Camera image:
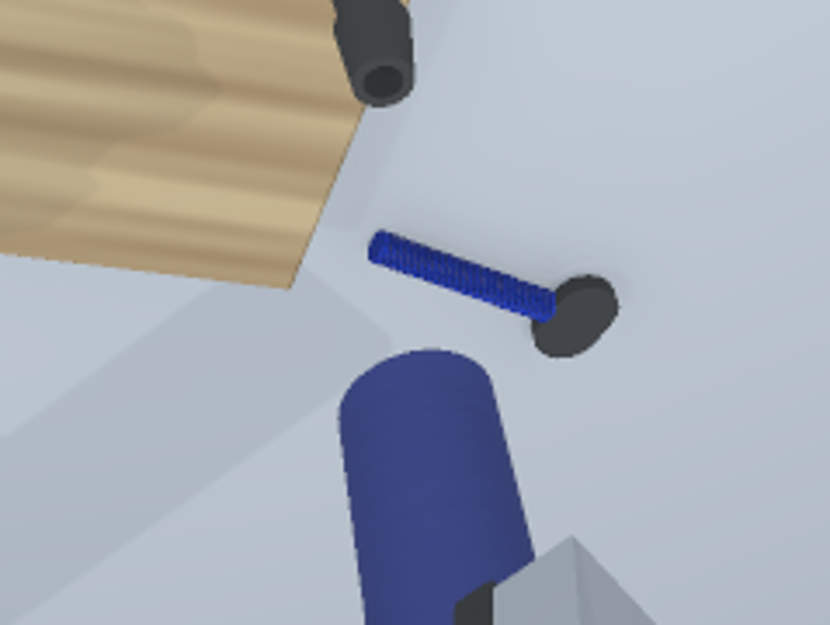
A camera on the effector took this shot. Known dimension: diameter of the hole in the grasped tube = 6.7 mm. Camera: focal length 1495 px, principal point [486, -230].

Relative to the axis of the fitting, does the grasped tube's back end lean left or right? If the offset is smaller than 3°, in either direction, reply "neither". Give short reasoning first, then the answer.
Leading end at [415, 402]
10 mm back along its center line: [445, 557]
If it were straight, that would be at [443, 558]
The difference has a component of 2.6 px right
At about 19.02 px/mm, that's 2.6 / 19.02 = 0.1 mm
Its back end leans asin(0.1 / 10) = 1° that way, so its leading end points left
So: neither
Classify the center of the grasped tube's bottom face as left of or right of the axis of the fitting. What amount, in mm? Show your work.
Leading end at [415, 402], fitting at [383, 82]
Gap along the axis ≈ 29.1 mm
Pushed straight on, it lands at [359, 84]
Its miss has a component of 23.6 px left
Scale that way ≈ 13.28 px/mm
Offset = 23.6 / 13.28 = 1.8 mm
So: left, 1.8 mm
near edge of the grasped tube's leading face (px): [405, 348]
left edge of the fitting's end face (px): [351, 88]
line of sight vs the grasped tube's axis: 51°
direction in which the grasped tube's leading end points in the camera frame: [-0.20, -0.46, 0.87]
